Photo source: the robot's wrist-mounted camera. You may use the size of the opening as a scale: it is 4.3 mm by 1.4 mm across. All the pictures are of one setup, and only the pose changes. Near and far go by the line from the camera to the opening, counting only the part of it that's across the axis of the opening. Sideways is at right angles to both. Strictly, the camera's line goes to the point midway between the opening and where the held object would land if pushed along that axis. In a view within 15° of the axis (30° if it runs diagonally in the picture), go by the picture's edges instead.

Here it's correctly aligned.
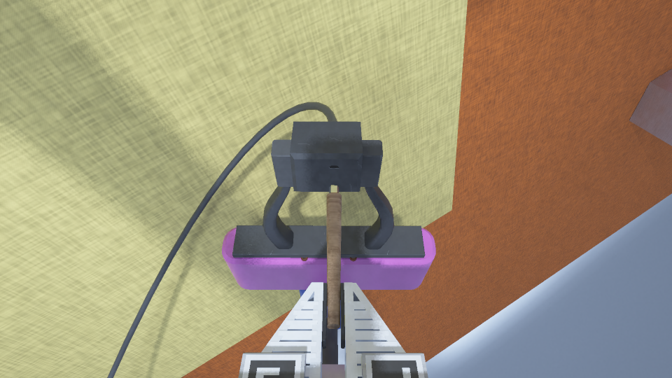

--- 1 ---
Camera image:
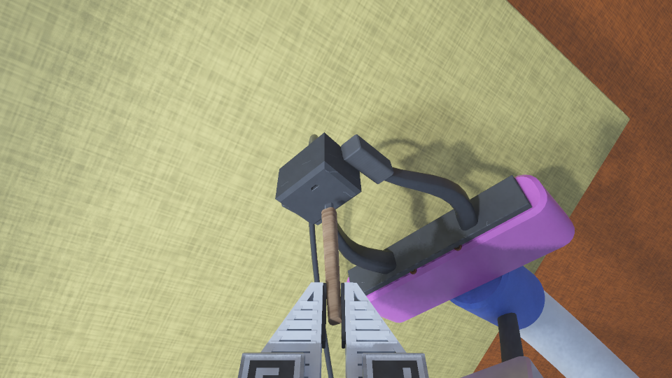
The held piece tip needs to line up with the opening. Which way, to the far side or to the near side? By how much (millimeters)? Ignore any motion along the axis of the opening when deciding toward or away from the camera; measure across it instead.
near side, 4 mm
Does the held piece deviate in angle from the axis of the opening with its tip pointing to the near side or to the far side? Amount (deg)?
far side, 7°
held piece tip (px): (328, 204)
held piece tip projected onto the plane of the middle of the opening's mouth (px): (328, 193)
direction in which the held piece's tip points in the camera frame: [-0.05, -0.56, 0.83]

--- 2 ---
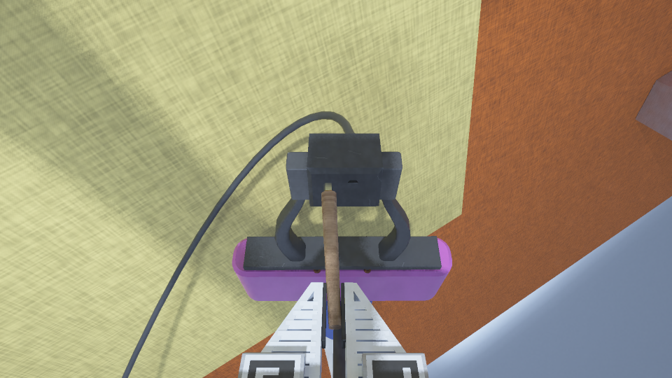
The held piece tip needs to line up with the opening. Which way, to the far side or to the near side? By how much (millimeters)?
far side, 1 mm
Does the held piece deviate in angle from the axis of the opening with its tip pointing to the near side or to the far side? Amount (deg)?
near side, 2°
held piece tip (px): (328, 183)
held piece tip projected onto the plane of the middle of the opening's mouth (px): (328, 180)
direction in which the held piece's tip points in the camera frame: [-0.05, -0.75, 0.66]

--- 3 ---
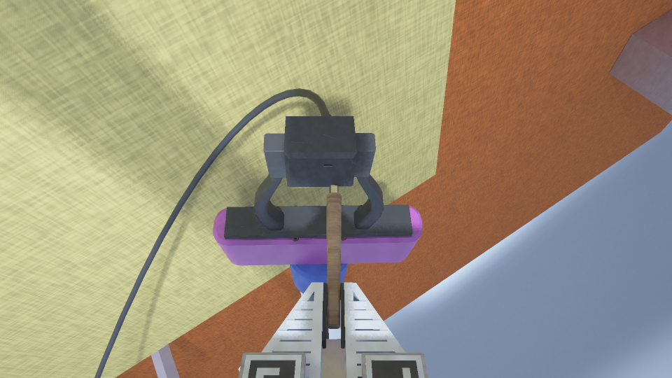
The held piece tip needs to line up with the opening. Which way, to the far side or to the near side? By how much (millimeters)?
far side, 1 mm
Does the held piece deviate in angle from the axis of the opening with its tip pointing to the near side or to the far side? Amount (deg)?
far side, 7°
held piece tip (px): (334, 186)
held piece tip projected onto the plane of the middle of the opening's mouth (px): (333, 163)
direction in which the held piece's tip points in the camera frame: [0.00, -0.73, 0.69]

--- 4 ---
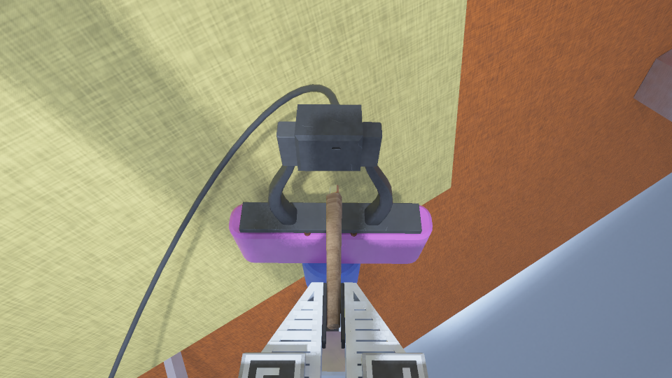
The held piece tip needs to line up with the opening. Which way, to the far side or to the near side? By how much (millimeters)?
far side, 3 mm
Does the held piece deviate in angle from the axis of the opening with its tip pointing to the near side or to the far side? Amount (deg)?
far side, 3°
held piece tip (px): (334, 186)
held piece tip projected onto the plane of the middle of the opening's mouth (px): (334, 143)
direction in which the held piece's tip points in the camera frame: [0.00, -0.73, 0.69]

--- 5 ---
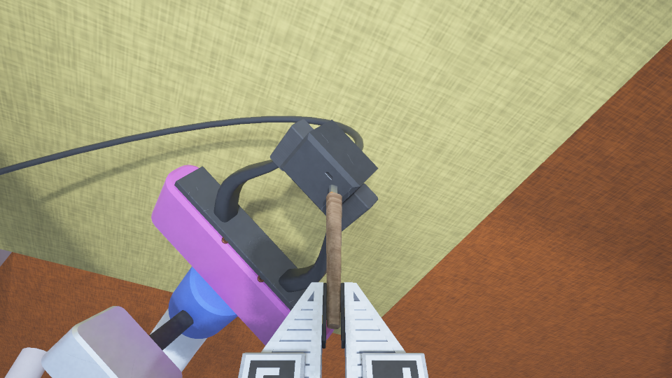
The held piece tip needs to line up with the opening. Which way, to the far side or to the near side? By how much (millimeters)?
0 mm
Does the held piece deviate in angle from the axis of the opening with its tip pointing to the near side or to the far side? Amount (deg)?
far side, 1°
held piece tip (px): (334, 186)
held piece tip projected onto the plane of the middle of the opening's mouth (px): (337, 183)
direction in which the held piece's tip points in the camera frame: [0.00, -0.73, 0.69]

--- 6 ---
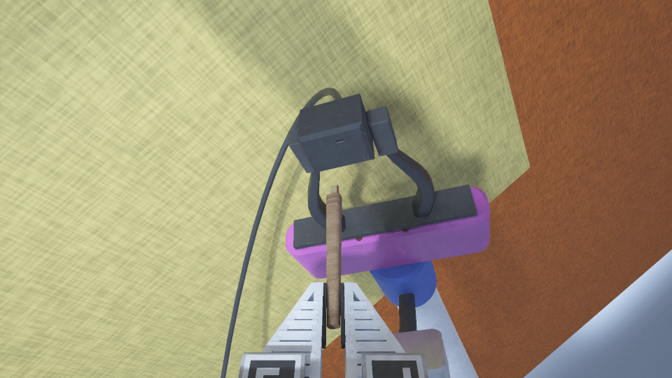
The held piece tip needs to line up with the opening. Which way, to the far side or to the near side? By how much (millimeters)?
near side, 1 mm
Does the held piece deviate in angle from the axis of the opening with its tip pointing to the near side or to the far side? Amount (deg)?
0°
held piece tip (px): (334, 186)
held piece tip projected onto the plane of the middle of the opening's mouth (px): (334, 142)
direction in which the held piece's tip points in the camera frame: [0.00, -0.73, 0.69]

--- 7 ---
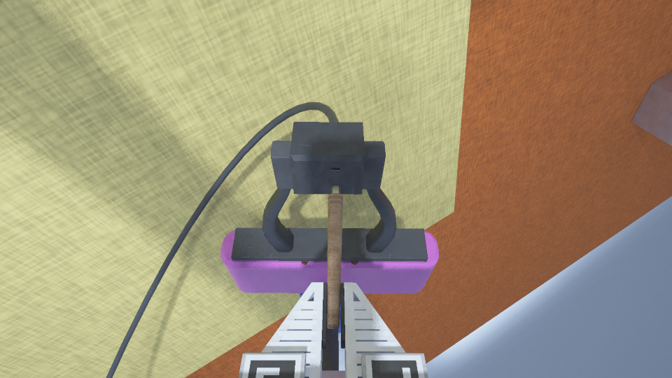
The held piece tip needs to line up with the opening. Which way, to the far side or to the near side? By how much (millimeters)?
near side, 4 mm
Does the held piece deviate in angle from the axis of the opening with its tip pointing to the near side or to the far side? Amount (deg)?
0°
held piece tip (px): (335, 186)
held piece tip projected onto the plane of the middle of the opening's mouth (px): (335, 174)
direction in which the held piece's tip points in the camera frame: [0.01, -0.72, 0.69]
